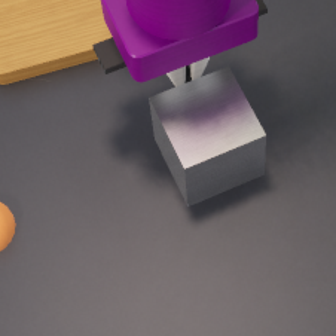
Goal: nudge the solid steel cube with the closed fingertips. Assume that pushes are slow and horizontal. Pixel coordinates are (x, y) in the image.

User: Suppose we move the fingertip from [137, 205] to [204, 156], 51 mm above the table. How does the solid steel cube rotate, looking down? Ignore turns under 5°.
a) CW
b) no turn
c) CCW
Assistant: c
